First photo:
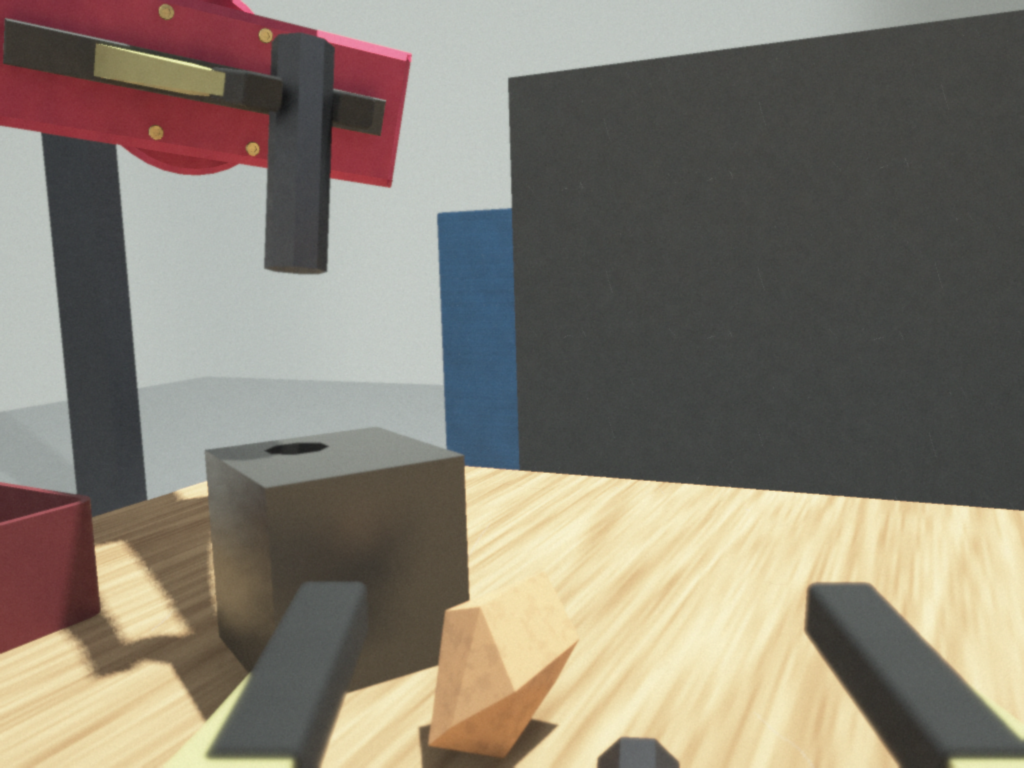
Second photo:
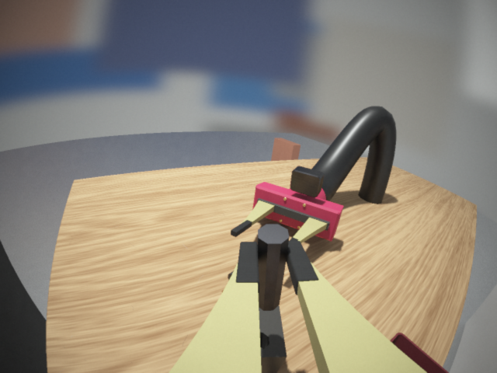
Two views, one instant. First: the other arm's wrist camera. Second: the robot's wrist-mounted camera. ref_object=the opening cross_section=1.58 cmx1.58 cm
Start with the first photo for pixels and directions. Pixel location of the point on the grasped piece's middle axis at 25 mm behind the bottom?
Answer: [299, 172]
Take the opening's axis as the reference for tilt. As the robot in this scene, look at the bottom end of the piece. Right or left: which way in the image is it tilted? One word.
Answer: left
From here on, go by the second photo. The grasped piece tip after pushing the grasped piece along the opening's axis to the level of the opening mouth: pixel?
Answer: [257, 336]
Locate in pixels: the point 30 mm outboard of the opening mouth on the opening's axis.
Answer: [265, 320]
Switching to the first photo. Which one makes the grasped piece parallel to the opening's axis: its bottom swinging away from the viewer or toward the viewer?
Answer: away
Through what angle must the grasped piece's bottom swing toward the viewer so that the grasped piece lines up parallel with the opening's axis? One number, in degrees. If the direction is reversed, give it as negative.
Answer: -7
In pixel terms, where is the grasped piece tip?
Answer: [295, 270]
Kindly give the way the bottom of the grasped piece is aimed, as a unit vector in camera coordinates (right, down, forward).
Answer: [-0.03, 1.00, -0.01]
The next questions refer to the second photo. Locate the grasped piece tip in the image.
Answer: [267, 301]
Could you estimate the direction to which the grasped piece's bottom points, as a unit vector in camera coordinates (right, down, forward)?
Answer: [0.00, 0.88, 0.48]
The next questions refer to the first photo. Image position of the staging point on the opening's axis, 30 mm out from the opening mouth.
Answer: [289, 335]
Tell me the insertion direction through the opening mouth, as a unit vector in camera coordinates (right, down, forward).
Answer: [0.03, 0.99, 0.13]
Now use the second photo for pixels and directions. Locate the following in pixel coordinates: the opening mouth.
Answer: [259, 340]
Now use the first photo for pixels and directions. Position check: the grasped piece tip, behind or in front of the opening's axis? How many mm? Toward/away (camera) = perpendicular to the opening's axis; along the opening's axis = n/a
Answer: 3 mm in front
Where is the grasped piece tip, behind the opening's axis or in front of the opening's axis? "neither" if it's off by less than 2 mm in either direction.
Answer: in front
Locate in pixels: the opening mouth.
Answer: [297, 448]
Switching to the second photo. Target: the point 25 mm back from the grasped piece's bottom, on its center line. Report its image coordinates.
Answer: [269, 277]
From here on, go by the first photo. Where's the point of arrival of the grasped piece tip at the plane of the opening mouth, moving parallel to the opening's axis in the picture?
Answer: [307, 450]
